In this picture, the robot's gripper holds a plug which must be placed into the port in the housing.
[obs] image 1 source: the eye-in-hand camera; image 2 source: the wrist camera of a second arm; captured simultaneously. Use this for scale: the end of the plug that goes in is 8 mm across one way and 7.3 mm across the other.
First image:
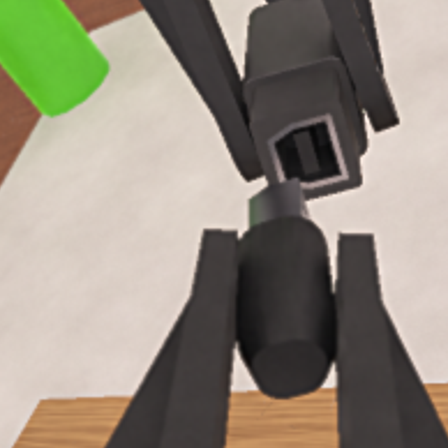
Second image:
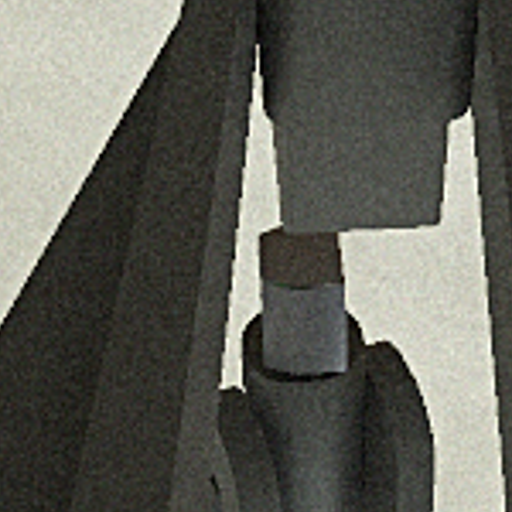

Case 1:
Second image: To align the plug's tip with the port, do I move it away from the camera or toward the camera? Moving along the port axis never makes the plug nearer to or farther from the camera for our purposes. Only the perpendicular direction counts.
Toward

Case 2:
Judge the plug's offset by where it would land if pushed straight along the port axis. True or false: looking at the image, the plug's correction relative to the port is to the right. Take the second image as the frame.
True

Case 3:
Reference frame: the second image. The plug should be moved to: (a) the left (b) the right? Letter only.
b

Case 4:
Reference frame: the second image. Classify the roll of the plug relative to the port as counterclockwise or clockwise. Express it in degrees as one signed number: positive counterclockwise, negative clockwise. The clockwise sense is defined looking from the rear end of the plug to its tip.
0

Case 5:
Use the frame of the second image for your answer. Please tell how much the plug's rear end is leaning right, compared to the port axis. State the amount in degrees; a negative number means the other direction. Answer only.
2

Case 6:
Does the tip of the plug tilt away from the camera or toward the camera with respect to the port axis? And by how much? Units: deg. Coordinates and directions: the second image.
0°
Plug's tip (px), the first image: [280, 210]
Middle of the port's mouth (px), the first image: [306, 155]
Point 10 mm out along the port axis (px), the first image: [307, 185]
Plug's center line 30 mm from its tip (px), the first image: [287, 325]
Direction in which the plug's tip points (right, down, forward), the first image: [-0.02, -0.47, 0.88]
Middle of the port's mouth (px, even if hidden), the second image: [354, 169]
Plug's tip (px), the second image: [299, 253]
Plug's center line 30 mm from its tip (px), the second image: [306, 459]
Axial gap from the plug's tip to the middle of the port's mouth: 12 mm
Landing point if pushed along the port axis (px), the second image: [301, 157]
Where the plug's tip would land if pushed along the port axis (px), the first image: [280, 172]

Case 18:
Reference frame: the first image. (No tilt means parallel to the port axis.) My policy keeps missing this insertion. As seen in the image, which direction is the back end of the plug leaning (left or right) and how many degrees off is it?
Right, 2 degrees
